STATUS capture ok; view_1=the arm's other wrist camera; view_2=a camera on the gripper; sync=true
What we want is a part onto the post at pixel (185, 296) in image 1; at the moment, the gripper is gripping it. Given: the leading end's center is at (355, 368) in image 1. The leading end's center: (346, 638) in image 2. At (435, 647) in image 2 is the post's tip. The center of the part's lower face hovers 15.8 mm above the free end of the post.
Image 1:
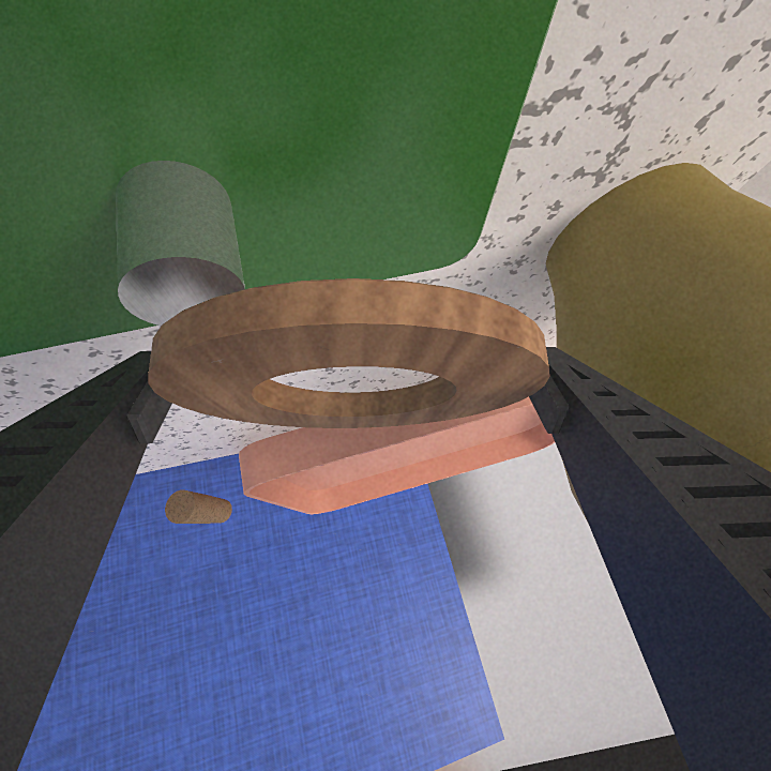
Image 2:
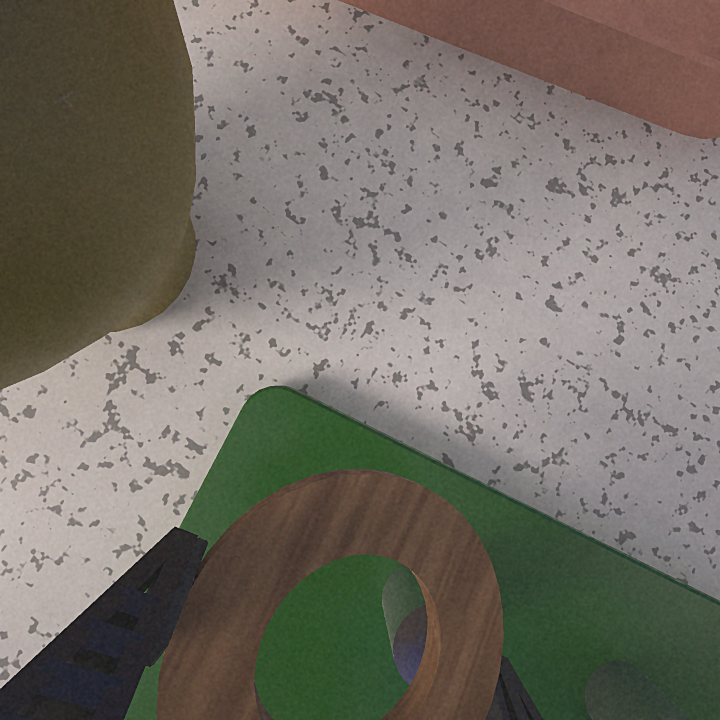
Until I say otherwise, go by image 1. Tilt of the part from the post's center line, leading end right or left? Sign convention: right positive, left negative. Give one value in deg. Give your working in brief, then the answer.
Leading end at (355, 368)
10 mm back along its center line: (356, 437)
If it were straight, that would be at (372, 433)
The difference has a component of 14.8 px left
At about 7.28 px/mm, that's 14.8 / 7.28 = 2.0 mm
Its rear end leans asin(2.0 / 10) = 12° that way, so its leading end points right
=> 12
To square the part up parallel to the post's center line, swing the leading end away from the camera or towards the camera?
away
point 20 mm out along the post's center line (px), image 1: (198, 424)
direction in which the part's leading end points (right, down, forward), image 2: [-0.32, 0.09, 0.94]
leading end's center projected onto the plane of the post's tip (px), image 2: (343, 586)
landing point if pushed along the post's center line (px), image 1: (332, 279)
